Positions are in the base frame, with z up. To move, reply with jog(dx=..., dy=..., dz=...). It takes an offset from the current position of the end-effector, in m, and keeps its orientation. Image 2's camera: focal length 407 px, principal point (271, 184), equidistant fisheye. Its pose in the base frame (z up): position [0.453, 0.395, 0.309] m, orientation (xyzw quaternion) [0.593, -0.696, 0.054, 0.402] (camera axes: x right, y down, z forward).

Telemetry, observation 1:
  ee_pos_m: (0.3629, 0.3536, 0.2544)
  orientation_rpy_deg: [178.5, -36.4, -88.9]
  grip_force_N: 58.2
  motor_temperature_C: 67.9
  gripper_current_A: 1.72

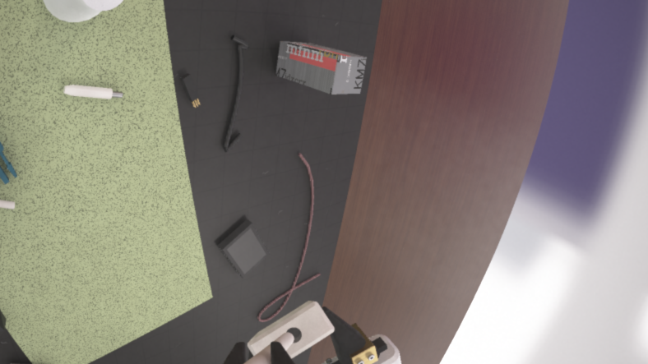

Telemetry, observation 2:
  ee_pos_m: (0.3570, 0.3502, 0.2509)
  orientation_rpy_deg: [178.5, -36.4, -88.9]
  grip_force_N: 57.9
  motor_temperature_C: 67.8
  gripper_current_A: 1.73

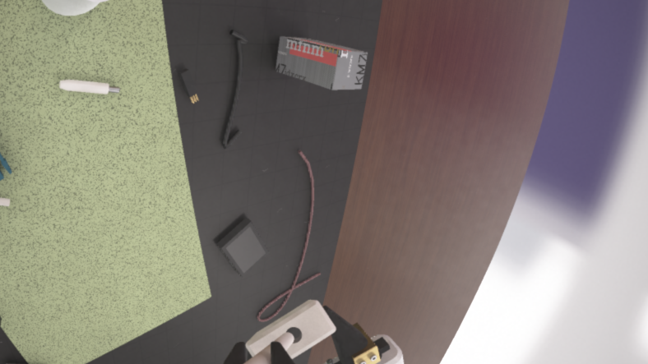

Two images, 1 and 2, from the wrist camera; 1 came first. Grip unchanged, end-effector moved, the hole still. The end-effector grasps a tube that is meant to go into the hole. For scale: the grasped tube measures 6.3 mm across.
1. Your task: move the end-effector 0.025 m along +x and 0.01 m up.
jog(dx=0.0250, dy=0.0000, dz=0.0100)
